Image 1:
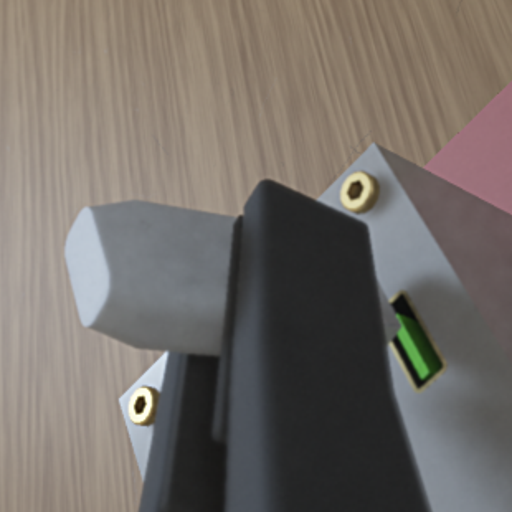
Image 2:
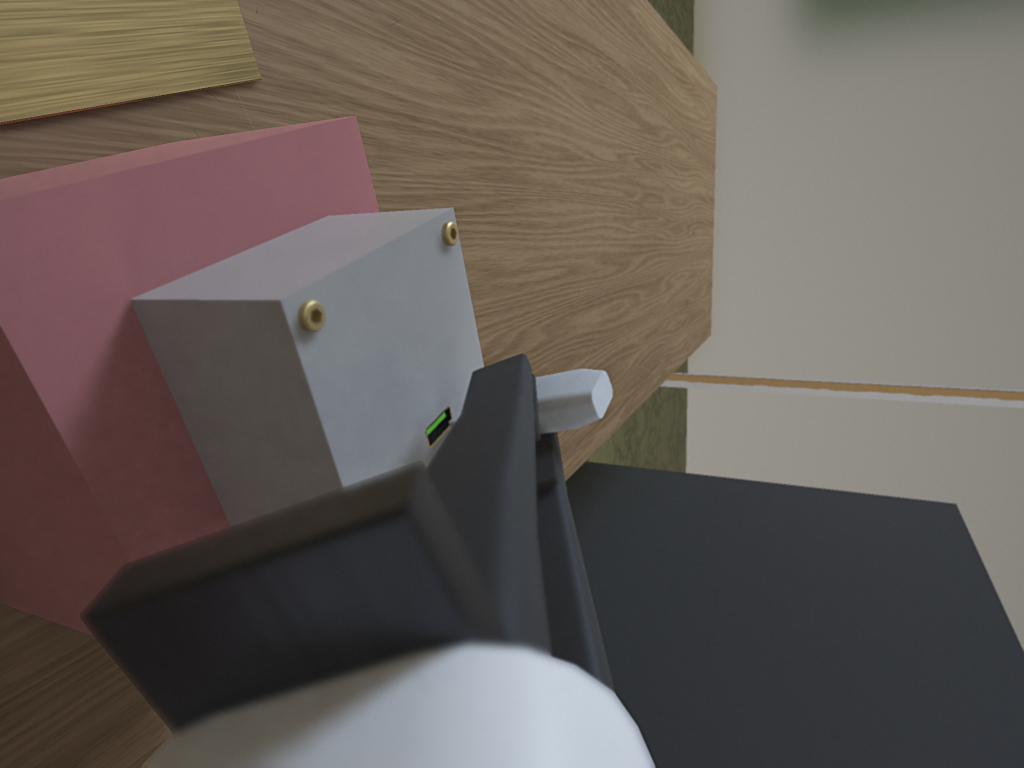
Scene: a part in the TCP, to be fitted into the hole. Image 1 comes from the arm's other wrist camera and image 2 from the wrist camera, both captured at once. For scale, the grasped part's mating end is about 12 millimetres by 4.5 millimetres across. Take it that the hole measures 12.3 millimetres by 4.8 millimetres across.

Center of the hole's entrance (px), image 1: (410, 340)
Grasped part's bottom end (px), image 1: (376, 303)
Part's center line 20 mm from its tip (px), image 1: (246, 286)
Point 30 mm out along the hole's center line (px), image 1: (247, 284)
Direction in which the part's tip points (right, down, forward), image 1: [0.81, 0.20, 0.54]
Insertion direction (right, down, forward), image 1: [0.67, 0.35, 0.66]
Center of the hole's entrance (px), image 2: (439, 426)
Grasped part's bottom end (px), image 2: (461, 417)
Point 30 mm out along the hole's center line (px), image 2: (545, 437)
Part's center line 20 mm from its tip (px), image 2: (526, 406)
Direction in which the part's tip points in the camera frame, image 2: [-0.86, 0.17, 0.48]
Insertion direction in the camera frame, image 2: [-0.91, -0.06, 0.42]
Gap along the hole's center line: 3.8 mm
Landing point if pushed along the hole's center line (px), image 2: (448, 416)
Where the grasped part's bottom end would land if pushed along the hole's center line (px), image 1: (393, 309)

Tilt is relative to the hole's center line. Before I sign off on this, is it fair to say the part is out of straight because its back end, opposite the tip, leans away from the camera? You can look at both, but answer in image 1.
Yes

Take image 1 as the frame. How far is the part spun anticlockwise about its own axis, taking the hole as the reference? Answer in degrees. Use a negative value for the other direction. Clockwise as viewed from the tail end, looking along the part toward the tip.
1

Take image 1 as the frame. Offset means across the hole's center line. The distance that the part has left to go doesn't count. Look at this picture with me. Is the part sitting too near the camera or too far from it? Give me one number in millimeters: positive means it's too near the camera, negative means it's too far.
-4.1 mm

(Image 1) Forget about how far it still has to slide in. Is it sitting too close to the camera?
No

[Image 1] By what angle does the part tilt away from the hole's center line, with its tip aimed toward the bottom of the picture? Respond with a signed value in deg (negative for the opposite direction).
-10

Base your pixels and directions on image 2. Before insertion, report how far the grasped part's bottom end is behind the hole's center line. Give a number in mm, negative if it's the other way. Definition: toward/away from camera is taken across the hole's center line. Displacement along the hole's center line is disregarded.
4.2
